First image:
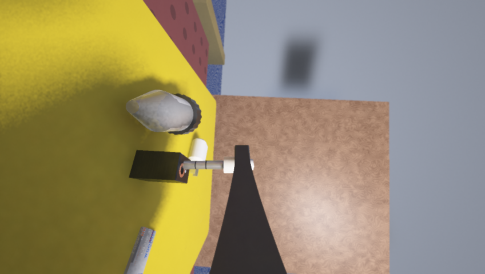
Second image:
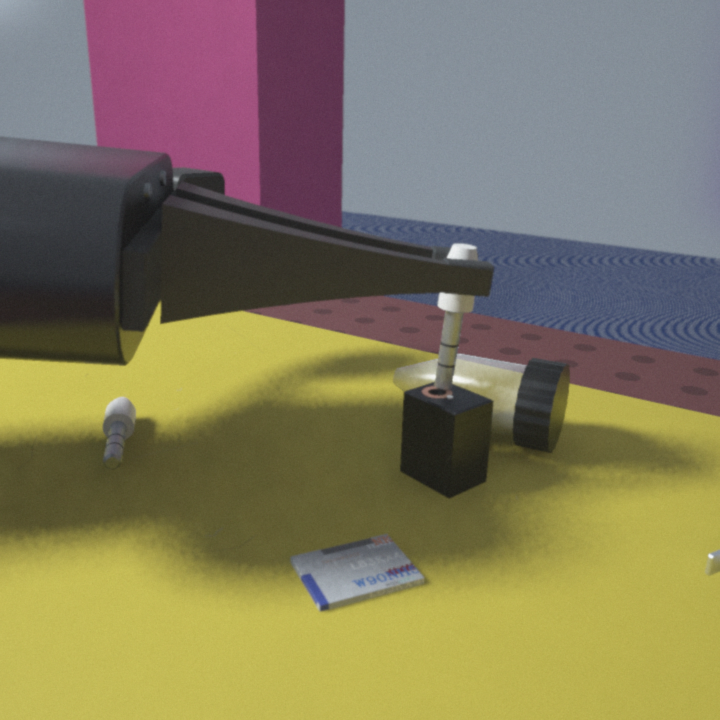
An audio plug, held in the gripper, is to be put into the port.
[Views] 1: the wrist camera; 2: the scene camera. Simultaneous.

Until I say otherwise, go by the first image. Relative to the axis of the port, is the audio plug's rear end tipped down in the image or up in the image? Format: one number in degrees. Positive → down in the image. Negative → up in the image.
-4
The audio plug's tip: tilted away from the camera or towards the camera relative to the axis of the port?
Towards
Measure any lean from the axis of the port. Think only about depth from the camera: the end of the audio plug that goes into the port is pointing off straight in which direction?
Toward the camera
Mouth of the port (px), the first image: (182, 169)
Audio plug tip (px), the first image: (183, 165)
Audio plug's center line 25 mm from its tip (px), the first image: (217, 164)
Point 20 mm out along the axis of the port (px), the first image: (209, 171)
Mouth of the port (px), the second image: (437, 392)
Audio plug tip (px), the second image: (442, 388)
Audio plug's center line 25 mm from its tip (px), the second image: (453, 321)
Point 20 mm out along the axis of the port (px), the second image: (440, 338)
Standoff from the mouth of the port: 0.3 mm
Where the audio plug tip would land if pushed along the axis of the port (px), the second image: (442, 389)
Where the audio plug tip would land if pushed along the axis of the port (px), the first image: (182, 165)
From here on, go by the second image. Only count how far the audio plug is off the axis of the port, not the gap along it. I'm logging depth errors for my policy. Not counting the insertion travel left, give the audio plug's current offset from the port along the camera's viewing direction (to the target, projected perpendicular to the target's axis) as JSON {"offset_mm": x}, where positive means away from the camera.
{"offset_mm": 3.1}
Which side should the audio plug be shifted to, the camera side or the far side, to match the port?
The camera side, 3.1 mm.
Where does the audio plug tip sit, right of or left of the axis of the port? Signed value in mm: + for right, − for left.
1.9
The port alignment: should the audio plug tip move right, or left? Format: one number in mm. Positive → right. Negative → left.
-1.9
